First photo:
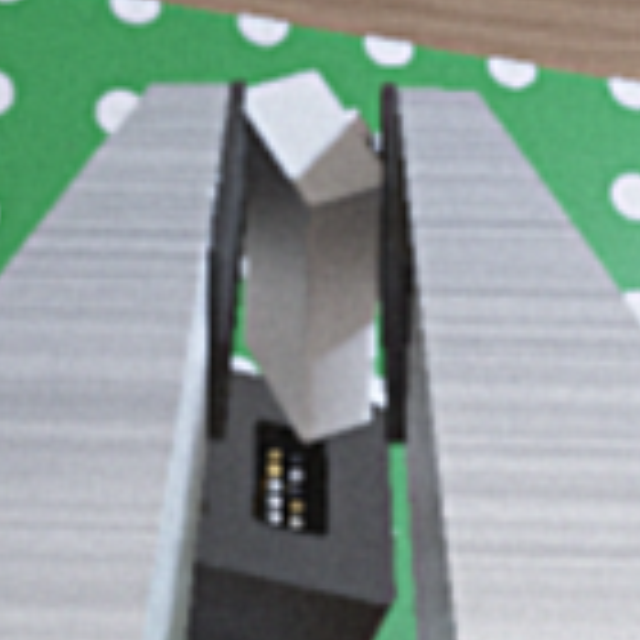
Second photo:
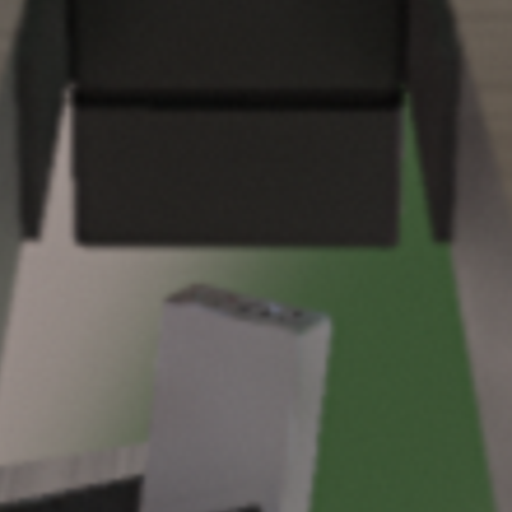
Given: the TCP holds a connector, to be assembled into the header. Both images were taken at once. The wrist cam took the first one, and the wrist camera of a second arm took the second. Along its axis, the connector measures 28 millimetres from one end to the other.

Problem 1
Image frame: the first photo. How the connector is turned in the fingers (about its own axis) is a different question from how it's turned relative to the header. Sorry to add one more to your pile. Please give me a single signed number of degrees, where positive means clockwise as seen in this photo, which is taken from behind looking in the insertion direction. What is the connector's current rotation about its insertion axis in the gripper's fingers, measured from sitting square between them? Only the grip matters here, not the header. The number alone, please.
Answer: -25
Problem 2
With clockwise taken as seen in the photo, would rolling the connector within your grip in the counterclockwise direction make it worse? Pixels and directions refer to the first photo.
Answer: Yes
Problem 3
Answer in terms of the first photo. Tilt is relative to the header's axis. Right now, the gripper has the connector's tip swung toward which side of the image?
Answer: Right
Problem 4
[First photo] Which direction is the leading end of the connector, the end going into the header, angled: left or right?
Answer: right
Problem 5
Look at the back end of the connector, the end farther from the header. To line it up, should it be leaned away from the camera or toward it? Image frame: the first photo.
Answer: Away
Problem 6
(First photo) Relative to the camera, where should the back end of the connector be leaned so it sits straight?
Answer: Away from the camera
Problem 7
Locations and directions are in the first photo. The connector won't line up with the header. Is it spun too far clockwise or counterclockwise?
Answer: It's spun 25° too far counterclockwise.
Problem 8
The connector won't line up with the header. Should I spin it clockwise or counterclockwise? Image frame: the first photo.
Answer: Spin it 25° clockwise.
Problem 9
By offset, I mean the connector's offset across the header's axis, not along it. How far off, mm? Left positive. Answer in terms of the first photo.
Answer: 2 mm
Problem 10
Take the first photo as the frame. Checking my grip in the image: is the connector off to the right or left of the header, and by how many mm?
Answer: Left, 2 mm
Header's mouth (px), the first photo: [291, 476]
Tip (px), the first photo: [306, 381]
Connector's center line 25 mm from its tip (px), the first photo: [311, 164]
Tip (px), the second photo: [247, 306]
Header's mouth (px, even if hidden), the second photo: [236, 186]
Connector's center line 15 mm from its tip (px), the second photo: [227, 478]
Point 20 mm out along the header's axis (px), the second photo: [235, 388]
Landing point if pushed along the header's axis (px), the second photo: [248, 198]
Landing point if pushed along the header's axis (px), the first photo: [271, 464]
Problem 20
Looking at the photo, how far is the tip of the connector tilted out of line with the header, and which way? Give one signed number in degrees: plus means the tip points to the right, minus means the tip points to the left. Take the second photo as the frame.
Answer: 6°
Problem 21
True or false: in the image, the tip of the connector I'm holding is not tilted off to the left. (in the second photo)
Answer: True
